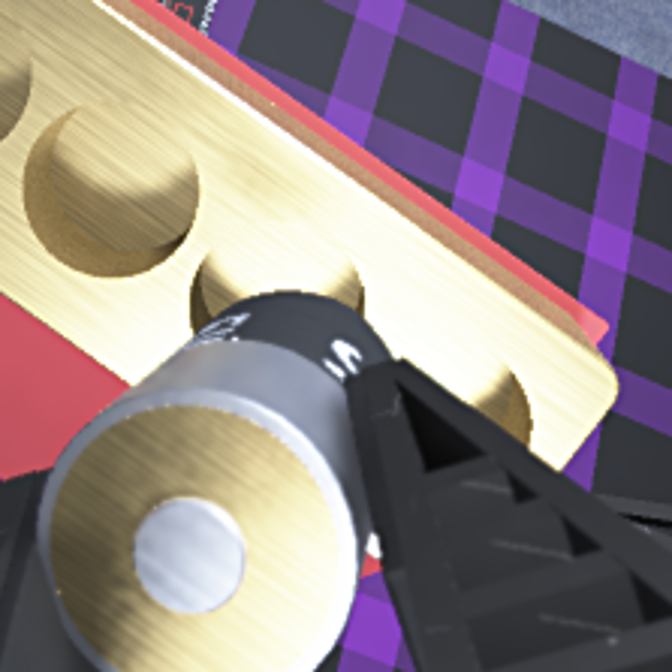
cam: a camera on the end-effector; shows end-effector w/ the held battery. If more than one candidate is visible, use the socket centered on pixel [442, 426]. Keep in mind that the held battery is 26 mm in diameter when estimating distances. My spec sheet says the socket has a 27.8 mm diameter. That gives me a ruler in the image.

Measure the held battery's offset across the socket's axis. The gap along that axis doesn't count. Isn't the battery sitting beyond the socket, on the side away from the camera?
No

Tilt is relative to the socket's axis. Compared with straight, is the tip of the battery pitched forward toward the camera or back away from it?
The tip is pitched back away from the camera.

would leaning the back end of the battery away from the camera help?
yes

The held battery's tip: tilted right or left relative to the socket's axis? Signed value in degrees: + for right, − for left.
+7

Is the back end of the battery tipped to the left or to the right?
left
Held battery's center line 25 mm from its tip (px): (251, 462)
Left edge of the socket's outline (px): (353, 437)
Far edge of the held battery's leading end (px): (306, 512)
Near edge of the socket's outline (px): (430, 340)
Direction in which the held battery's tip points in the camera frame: [0.20, -0.06, 0.98]
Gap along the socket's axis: 54 mm
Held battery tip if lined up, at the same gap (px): (484, 576)
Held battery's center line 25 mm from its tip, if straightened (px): (286, 478)
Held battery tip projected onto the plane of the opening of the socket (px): (299, 295)
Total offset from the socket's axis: 30 mm
